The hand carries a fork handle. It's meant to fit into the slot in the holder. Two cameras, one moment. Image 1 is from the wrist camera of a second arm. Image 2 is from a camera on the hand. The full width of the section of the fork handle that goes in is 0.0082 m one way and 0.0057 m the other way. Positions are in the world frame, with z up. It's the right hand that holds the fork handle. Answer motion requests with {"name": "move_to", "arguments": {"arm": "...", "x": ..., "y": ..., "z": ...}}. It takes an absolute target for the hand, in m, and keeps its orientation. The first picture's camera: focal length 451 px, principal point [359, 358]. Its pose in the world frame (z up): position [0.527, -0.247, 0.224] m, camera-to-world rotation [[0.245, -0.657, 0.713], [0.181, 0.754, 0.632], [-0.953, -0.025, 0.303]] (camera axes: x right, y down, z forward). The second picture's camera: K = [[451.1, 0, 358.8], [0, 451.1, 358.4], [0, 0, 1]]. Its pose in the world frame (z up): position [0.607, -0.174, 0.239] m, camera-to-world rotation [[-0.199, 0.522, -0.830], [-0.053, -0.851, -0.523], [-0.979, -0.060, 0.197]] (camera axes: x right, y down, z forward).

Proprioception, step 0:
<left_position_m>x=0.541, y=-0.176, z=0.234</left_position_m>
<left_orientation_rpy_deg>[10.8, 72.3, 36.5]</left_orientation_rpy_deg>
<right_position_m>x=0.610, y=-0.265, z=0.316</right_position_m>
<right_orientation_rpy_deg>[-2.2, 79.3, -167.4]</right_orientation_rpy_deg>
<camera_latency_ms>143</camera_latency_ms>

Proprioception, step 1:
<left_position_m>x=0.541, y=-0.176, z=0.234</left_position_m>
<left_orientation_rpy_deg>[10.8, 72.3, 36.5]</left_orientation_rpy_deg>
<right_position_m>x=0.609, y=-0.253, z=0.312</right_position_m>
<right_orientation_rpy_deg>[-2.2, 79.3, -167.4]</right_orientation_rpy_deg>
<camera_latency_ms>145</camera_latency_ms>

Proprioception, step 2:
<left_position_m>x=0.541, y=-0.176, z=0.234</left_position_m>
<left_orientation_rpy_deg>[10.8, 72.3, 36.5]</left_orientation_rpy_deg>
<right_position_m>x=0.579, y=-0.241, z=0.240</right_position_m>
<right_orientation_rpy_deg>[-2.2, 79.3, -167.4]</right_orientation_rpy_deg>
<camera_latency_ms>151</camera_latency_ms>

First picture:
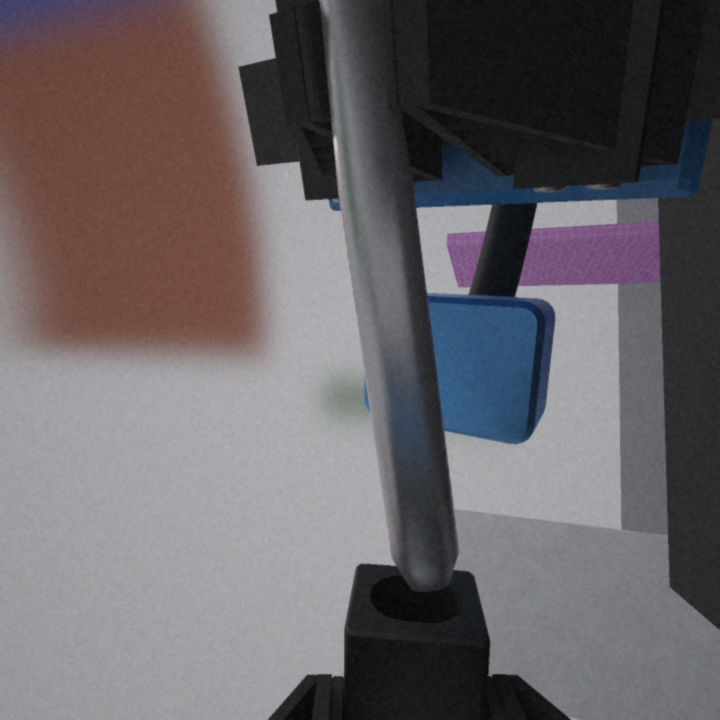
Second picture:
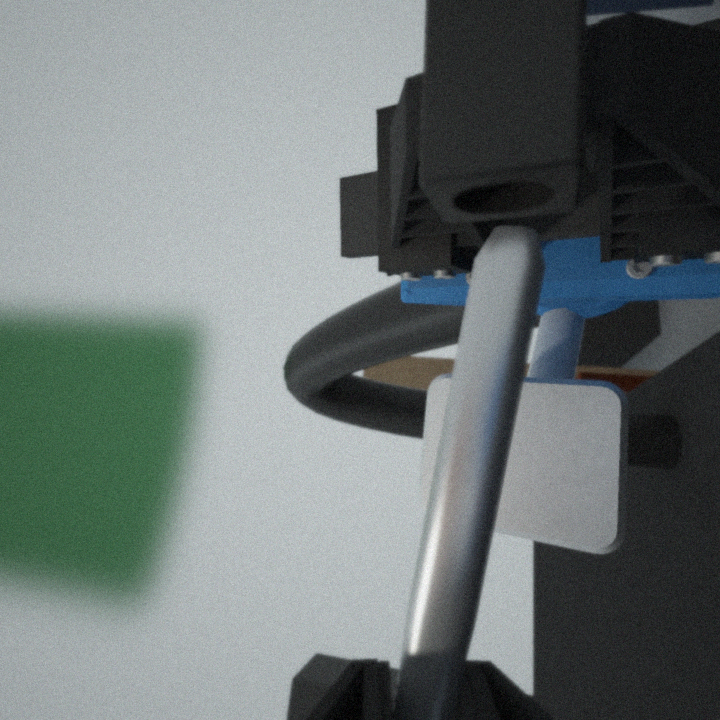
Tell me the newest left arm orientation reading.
[10.8, 72.3, 36.5]
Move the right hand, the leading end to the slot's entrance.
{"name": "move_to", "arguments": {"arm": "right", "x": 0.578, "y": -0.238, "z": 0.242}}
